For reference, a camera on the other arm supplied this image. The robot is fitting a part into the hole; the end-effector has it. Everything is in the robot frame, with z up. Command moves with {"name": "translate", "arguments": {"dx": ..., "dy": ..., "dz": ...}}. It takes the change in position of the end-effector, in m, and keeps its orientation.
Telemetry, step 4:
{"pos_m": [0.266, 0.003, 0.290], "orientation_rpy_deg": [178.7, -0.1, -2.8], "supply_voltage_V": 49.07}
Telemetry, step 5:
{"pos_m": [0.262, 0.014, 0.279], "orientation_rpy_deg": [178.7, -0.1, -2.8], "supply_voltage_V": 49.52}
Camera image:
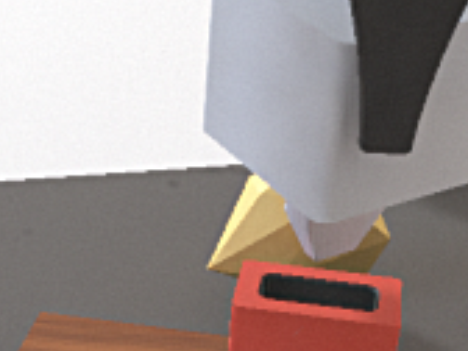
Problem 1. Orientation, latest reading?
[178.7, -0.1, -2.8]
